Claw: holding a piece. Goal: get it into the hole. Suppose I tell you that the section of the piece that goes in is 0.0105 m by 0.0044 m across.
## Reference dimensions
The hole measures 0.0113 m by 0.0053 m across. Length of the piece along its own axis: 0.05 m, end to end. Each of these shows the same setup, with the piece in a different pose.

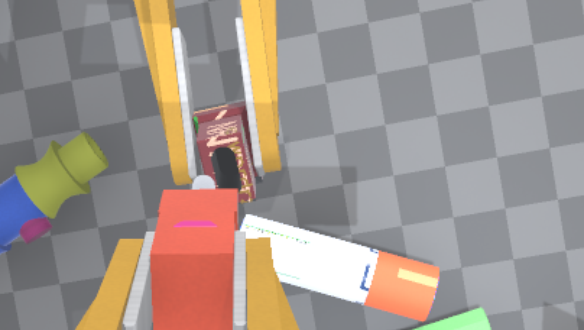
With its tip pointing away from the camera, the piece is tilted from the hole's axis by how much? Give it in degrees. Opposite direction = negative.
0

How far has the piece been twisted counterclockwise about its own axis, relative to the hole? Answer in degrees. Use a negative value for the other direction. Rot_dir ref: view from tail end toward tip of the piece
-12

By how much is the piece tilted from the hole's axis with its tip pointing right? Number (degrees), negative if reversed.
0
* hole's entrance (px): x=226, y=171
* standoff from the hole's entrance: 18.1 mm

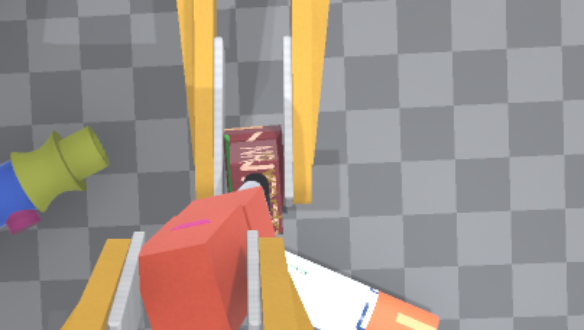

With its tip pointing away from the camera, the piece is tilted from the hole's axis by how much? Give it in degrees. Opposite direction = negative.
2

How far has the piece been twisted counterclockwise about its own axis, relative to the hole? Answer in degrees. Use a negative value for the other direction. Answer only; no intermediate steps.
12

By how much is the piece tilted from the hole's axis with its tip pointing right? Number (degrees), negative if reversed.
14
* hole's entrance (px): x=256, y=199
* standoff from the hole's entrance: 3.2 mm

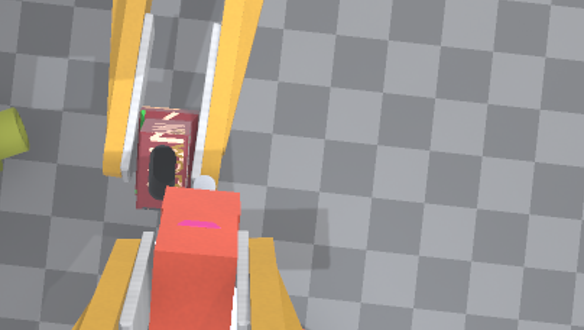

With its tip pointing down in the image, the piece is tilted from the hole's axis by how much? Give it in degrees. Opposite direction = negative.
-4

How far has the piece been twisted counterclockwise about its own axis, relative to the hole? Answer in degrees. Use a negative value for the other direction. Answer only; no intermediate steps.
-1

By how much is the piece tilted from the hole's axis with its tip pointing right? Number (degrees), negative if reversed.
1
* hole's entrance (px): x=162, y=172

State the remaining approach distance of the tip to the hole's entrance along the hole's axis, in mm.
Unclear when looking along the axis: probably 0 to 18 mm. A look from the side would help.

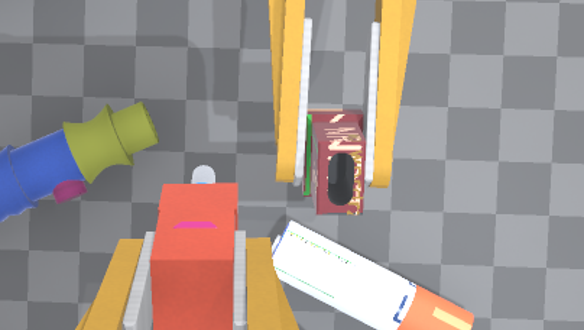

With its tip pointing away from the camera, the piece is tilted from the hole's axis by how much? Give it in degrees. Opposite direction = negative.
-3

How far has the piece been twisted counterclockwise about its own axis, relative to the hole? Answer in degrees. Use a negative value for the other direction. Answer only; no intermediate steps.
0

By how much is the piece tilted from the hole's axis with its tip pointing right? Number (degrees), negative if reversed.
0
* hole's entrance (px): x=341, y=179
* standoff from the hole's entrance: 7.4 mm

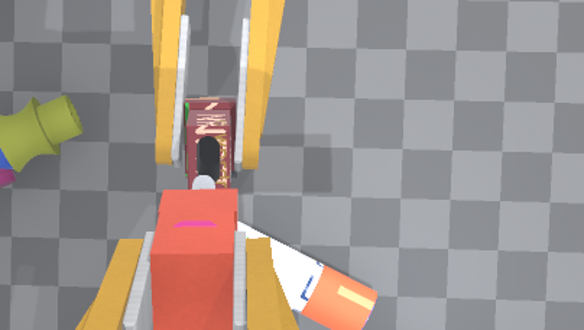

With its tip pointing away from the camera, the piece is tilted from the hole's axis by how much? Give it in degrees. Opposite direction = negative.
0

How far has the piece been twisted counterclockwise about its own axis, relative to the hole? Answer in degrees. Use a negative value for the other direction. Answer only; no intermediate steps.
0

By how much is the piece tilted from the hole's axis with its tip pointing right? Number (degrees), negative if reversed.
0
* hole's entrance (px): x=208, y=160
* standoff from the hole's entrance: 28.5 mm

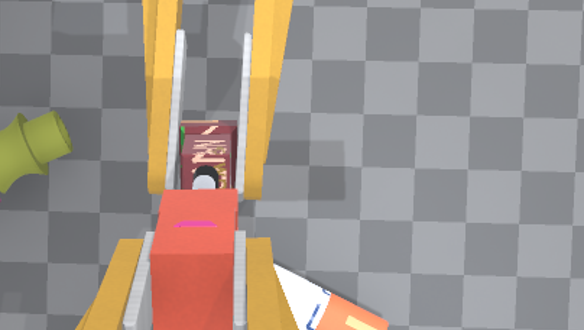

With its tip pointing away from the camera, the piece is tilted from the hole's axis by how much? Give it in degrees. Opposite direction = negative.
0

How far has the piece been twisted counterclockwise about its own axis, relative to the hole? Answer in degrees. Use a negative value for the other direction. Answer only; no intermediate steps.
0

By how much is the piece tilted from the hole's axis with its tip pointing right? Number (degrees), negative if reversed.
0
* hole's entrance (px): x=206, y=192
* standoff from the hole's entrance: 5.0 mm

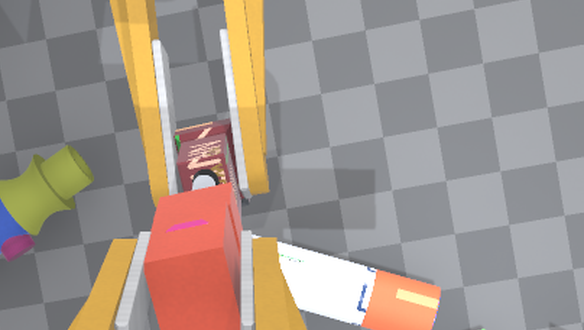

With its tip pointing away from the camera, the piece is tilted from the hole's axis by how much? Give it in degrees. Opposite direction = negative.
0

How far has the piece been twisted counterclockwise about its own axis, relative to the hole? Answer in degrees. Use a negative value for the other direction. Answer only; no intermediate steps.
0

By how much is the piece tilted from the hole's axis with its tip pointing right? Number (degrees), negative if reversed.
0
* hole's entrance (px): x=209, y=195
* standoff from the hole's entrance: 2.3 mm

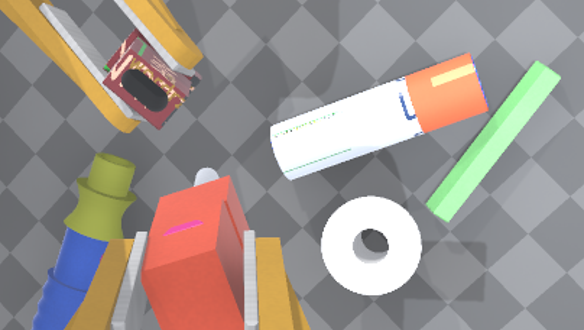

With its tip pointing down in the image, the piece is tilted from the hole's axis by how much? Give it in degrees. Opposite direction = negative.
-3

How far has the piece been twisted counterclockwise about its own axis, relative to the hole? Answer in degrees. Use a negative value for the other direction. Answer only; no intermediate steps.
-30

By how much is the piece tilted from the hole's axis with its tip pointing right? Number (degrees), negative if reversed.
2
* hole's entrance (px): x=144, y=90

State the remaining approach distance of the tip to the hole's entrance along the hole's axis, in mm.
Unclear when looking along the axis: probably 15 to 37 mm. A look from the side would help.
